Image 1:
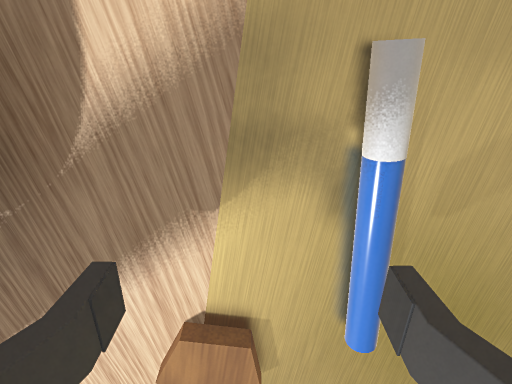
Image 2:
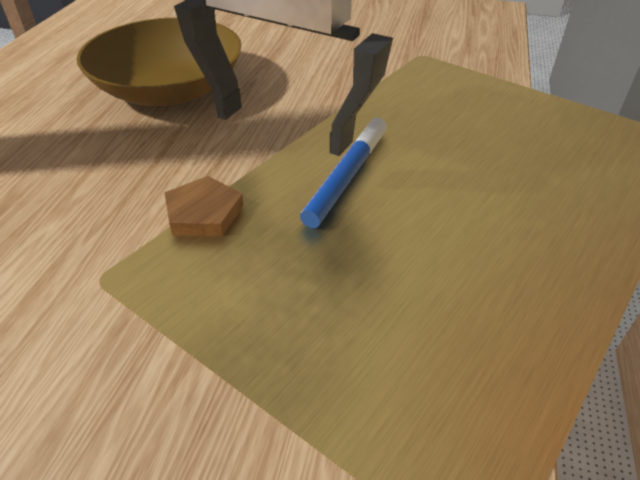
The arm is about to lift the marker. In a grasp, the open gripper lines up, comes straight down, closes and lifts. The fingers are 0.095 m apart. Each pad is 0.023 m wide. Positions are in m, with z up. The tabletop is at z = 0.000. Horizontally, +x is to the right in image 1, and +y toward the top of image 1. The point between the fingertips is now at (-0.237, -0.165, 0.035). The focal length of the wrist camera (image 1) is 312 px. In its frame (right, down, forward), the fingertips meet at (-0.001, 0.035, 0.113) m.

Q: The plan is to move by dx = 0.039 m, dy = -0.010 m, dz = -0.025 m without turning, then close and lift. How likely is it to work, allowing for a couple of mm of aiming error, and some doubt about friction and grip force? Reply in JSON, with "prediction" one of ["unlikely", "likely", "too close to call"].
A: {"prediction": "too close to call"}
